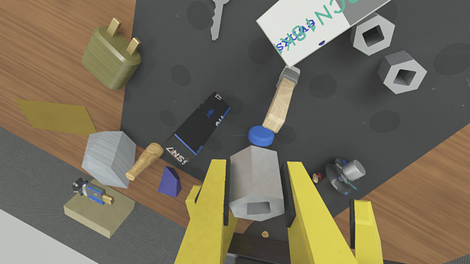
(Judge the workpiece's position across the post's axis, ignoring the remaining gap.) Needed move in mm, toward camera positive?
2.9 mm
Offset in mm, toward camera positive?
-2.9 mm
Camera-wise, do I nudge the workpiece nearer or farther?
nearer
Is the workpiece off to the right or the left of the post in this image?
The left
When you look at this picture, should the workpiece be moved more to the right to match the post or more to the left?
right
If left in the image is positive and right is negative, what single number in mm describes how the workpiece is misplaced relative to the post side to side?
+2.2 mm
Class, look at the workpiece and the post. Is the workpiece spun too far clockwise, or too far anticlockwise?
anticlockwise
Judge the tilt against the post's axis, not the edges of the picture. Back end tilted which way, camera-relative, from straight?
Away from the camera.
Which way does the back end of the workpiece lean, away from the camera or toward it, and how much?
Away from the camera, 8 degrees.
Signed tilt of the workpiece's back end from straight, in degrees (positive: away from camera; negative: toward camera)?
+8°
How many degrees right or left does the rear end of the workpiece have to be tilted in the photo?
18° left.
